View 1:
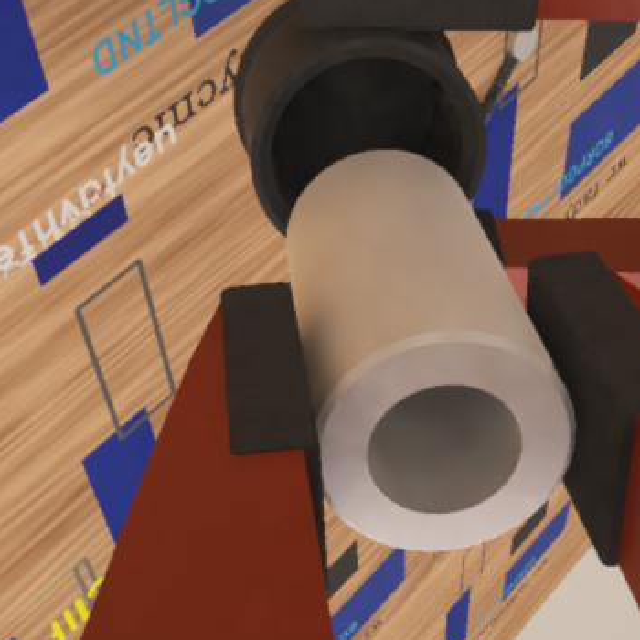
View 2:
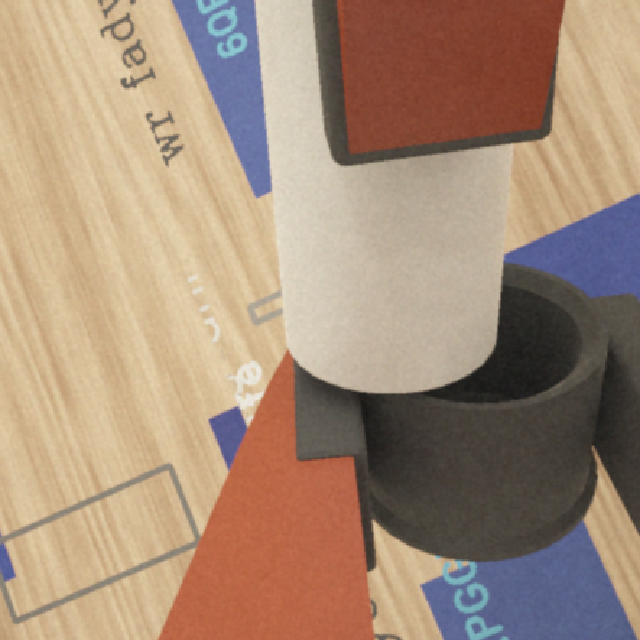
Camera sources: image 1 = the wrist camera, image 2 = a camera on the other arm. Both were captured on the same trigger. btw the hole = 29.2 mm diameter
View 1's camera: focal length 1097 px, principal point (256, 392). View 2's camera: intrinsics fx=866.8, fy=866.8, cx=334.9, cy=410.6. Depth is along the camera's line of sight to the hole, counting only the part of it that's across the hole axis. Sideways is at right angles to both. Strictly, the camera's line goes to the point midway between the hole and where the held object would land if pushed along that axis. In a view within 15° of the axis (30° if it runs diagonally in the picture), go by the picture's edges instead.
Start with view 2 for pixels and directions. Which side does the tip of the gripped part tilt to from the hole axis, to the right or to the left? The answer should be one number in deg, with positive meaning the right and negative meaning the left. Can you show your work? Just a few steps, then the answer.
Tip at (390, 329)
20 mm back along its center line: (390, 193)
If it were straight, that would be at (383, 197)
The difference has a component of 6.2 px to the right
At about 8.11 px/mm, that's 6.2 / 8.11 = 0.8 mm
Its back end leans asin(0.8 / 20) = 2° that way, so its tip points to the left
Final answer: -2
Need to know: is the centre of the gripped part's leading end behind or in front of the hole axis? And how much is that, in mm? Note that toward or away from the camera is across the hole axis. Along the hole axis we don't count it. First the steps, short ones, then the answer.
View 2: tip at (390, 329), hole at (477, 327)
View 1: tip at (379, 240), hole at (369, 157)
Let g be the gap along the axis, d the offset away from view 2's camera, and s the offset to the right in view 2
s ≈ -12.1 mm
In view 2 it looks -0.5 mm out along the axis: 0.81 g + 0.58 d + 0.03 s = -0.5
In view 1 it looks -3.1 mm across the axis (right is positive): -0.86 d + 0.51 s = -3.1
Solving: g = 2.4 mm, d = -3.6 mm
Final answer: In front, 3.6 mm
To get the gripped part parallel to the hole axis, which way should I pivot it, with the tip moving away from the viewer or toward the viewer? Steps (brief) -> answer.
Tip at (390, 329)
20 mm back along its center line: (390, 193)
If it were straight, that would be at (383, 197)
The difference has a component of 3.1 px away from the viewer
At about 3.82 px/mm, that's 3.1 / 3.82 = 0.8 mm
Its back end leans asin(0.8 / 20) = 2° that way, so its tip points toward the viewer
Final answer: Away
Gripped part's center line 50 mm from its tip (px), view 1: (431, 410)
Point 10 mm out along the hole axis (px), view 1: (379, 183)
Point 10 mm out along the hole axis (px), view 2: (479, 266)
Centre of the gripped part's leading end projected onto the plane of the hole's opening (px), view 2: (391, 344)
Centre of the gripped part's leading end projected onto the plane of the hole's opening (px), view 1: (377, 233)
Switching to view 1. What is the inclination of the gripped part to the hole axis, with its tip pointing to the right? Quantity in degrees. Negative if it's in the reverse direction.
+1
